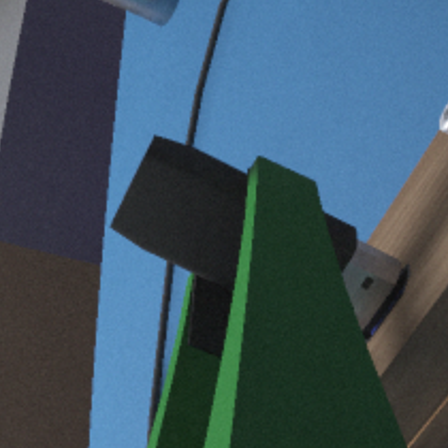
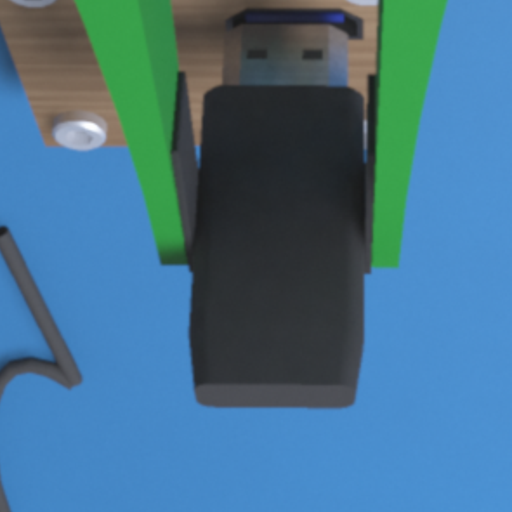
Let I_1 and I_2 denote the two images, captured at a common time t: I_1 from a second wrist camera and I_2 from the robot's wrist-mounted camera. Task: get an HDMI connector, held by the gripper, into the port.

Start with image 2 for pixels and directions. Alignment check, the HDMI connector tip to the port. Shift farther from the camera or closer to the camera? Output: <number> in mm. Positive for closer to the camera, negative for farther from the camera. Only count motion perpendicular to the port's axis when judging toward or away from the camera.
0.0
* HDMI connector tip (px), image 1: x=379, y=300
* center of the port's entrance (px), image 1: x=384, y=308
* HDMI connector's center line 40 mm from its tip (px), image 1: x=154, y=192
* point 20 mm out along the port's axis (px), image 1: x=275, y=256
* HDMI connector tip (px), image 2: x=286, y=34
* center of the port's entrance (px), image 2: x=294, y=24
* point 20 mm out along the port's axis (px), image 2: x=290, y=176
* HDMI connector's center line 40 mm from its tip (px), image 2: x=276, y=361
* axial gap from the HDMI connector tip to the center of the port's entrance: 1.5 mm
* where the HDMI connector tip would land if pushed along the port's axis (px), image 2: x=286, y=23
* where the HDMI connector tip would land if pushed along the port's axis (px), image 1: x=387, y=304
